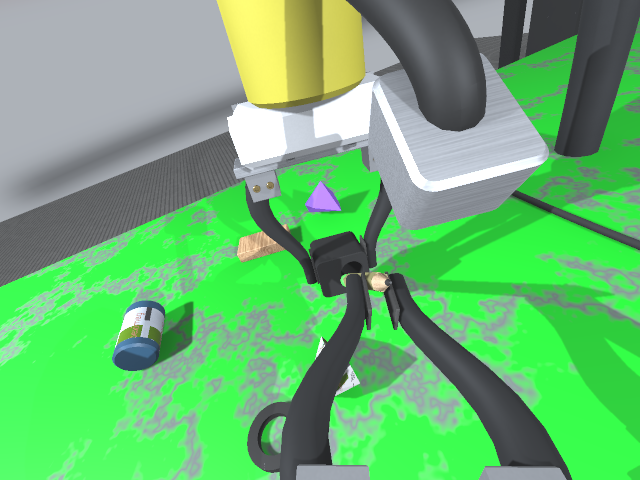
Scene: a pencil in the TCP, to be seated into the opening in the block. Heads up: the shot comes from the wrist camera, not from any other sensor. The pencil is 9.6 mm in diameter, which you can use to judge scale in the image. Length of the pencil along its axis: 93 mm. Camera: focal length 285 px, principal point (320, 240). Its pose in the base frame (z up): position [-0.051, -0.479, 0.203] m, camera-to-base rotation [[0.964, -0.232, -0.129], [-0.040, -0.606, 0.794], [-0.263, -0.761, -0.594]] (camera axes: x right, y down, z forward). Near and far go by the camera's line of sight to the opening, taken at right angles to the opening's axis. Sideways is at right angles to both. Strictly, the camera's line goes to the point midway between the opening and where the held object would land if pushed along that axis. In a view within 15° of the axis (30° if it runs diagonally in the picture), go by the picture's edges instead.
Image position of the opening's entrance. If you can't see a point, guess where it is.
(352, 271)
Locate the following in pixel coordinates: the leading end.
(346, 280)
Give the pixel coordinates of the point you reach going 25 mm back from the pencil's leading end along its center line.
(354, 280)
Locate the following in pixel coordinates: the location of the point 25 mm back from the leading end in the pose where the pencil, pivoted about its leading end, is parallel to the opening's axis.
(356, 302)
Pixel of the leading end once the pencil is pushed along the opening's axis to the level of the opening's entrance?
(345, 277)
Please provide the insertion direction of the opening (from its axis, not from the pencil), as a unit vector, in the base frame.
[-0.16, 0.98, -0.15]
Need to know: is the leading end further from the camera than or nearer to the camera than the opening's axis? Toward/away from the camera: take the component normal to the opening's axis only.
further
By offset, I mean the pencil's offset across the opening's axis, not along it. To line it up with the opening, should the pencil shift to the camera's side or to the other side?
the camera's side
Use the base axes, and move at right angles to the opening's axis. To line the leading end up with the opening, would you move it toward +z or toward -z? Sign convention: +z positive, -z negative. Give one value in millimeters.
3.3
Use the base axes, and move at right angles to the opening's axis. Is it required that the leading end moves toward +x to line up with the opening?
yes
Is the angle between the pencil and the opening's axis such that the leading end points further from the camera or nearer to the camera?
further
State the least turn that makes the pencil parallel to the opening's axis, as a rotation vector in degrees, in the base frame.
[33, 4, -8]
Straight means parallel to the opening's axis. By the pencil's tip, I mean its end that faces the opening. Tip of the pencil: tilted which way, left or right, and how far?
11° to the left
